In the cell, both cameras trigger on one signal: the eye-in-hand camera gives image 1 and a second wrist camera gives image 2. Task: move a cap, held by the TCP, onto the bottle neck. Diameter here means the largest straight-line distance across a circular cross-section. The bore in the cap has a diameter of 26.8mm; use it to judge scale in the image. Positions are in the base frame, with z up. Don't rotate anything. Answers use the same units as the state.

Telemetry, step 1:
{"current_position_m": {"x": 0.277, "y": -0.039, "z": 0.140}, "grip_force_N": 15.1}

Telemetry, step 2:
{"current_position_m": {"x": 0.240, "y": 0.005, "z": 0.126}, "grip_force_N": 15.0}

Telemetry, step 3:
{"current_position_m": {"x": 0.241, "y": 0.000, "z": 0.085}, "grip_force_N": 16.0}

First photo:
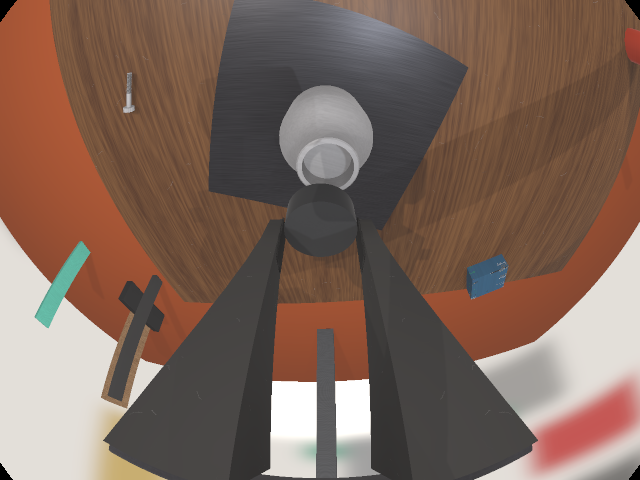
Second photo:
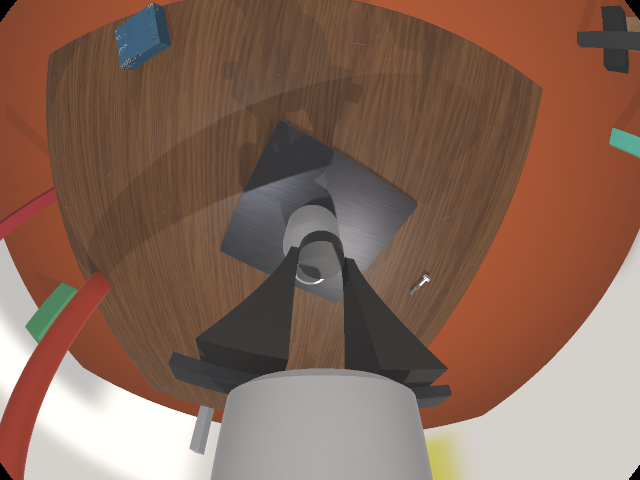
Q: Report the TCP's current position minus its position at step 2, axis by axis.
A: {"x": 0.001, "y": -0.005, "z": -0.041}
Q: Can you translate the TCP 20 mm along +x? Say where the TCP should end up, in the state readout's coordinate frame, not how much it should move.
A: {"x": 0.261, "y": 0.000, "z": 0.085}
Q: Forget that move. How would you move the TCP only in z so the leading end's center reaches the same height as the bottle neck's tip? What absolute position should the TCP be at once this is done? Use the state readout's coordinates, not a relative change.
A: {"x": 0.241, "y": 0.000, "z": 0.084}
